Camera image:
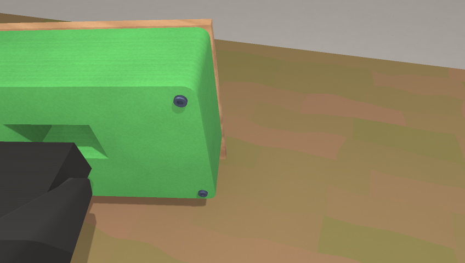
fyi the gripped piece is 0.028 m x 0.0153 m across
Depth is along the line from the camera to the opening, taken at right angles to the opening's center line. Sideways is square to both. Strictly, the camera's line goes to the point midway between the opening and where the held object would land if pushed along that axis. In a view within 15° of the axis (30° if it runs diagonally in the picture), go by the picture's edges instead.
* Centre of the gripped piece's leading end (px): [47, 155]
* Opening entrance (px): [58, 142]
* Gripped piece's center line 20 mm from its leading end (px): [17, 204]
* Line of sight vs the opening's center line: 58.3°
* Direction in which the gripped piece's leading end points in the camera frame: [0.06, -0.74, 0.67]
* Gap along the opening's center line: 5.6 mm
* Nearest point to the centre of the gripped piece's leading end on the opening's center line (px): [51, 154]
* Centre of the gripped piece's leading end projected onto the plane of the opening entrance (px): [54, 143]

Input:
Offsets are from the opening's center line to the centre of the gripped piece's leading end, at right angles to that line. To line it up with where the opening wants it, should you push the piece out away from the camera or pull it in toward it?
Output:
Pull in

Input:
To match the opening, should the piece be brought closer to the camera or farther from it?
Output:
Closer

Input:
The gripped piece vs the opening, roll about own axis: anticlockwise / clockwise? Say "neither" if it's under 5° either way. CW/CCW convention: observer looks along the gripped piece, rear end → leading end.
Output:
neither
